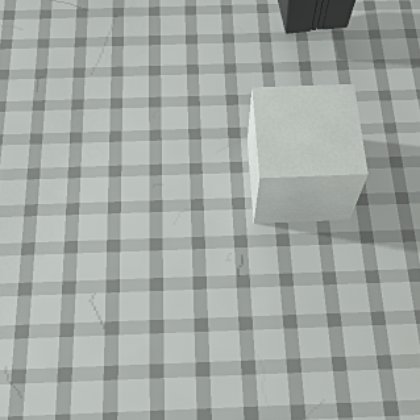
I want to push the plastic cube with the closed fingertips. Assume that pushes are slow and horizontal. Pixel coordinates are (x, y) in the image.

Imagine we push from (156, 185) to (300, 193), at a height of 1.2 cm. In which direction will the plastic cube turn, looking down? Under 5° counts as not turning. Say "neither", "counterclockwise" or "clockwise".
counterclockwise

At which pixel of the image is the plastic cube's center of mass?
(302, 155)

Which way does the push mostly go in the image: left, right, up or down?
right
